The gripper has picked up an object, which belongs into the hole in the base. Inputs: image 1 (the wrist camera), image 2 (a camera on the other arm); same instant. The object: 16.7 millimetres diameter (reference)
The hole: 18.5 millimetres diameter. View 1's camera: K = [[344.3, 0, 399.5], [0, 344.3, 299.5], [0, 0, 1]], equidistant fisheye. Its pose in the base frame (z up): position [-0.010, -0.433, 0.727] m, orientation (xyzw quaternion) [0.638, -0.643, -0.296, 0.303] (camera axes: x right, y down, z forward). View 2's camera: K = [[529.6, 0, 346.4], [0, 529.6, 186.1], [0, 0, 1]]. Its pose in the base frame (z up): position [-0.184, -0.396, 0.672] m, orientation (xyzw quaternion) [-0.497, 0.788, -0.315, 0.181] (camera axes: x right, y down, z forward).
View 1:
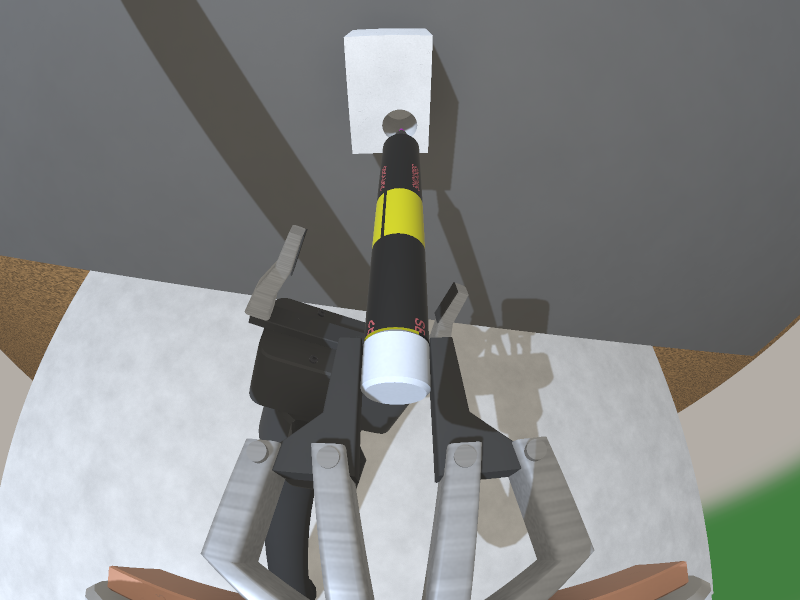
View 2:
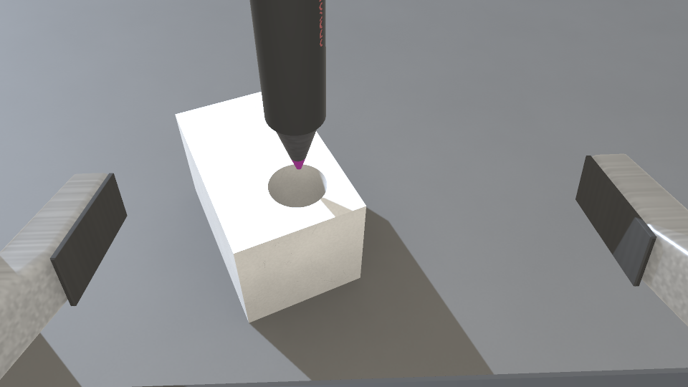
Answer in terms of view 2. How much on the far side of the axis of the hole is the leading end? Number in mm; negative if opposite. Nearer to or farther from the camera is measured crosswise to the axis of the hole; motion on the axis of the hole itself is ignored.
+0.5
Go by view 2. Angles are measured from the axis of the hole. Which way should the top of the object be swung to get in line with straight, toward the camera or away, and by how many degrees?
Away from the camera, 3°
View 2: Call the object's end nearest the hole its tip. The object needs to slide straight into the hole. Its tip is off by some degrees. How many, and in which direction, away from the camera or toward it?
3 degrees, away from the camera.
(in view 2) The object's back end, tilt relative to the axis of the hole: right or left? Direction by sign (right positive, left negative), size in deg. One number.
0
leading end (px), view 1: [401, 129]
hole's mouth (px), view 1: [399, 125]
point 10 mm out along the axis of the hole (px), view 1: [399, 132]
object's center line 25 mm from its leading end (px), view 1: [400, 152]
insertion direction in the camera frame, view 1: [-0.01, -0.77, 0.64]
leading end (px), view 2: [298, 167]
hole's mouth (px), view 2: [297, 185]
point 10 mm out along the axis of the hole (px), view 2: [296, 162]
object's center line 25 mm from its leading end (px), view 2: [294, 105]
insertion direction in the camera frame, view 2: [-0.03, 0.68, 0.74]
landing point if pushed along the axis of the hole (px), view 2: [299, 183]
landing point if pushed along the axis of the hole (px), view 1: [401, 125]
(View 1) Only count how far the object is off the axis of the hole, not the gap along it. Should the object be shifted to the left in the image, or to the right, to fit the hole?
It should be shifted to the left.
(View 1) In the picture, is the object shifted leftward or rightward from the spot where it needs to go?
It's shifted rightward.
